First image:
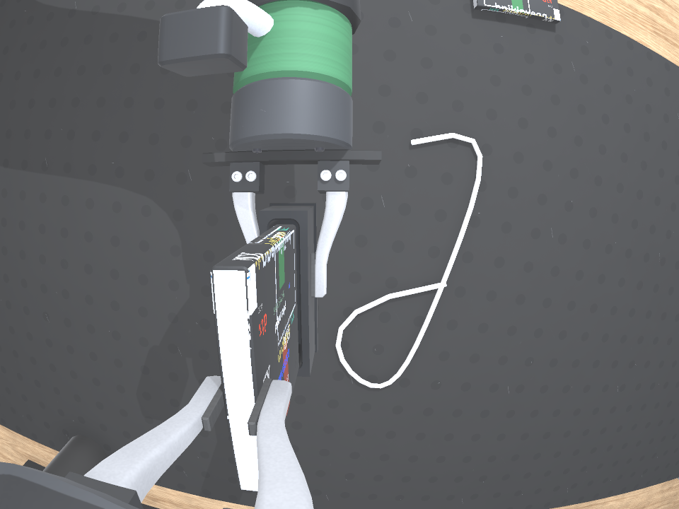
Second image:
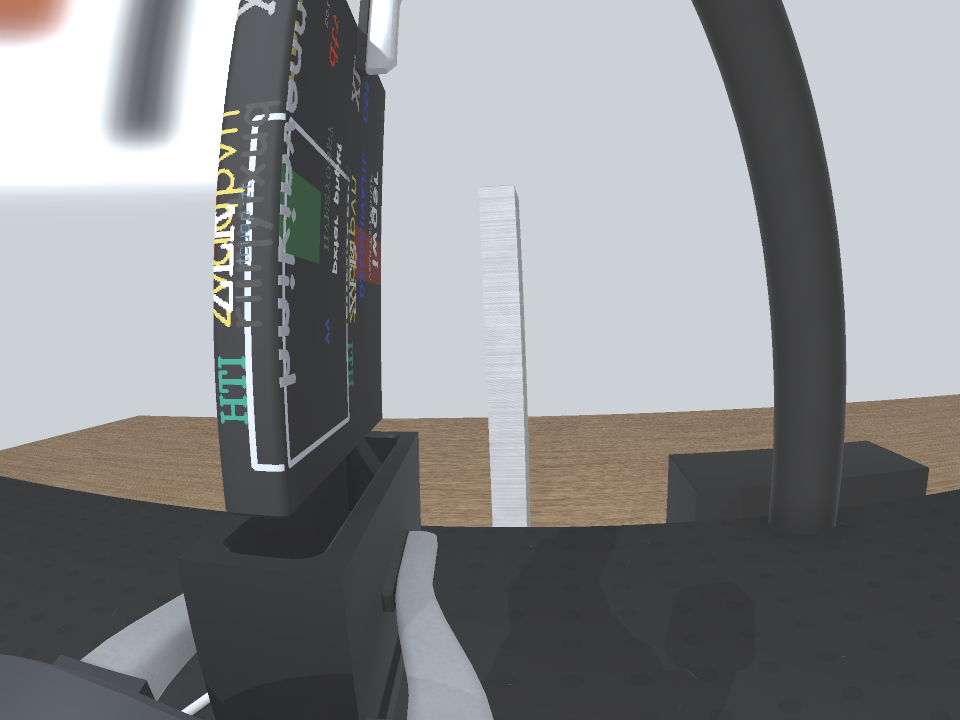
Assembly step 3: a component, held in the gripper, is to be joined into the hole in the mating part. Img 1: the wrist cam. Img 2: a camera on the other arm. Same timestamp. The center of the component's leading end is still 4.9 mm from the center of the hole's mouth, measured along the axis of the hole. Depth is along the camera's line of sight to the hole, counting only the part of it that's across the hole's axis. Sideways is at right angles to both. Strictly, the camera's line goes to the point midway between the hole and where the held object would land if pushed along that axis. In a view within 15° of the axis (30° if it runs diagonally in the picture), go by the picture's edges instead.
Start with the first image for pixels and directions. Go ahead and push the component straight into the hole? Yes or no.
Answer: Yes. It's lined up and straight, so slide it straight in.
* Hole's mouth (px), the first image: [285, 298]
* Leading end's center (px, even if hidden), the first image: [286, 300]
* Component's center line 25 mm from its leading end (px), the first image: [278, 317]
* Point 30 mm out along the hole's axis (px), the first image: [274, 319]
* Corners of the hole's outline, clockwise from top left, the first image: [268, 220], [298, 220], [301, 369], [274, 368]
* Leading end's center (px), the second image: [326, 453]
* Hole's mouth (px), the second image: [337, 475]
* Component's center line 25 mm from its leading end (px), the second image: [322, 333]
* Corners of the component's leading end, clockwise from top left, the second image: [226, 514], [347, 419], [381, 419], [286, 519]
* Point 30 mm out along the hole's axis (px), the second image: [332, 332]
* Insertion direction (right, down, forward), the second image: [0.00, 1.00, 0.08]
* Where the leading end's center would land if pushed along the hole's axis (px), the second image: [328, 475]
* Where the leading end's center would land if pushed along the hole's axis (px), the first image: [288, 297]
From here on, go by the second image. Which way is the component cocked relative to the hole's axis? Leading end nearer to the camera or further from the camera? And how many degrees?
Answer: 0°
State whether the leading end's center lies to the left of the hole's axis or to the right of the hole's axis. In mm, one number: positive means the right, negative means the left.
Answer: -2
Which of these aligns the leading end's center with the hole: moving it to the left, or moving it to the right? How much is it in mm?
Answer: 2 mm right
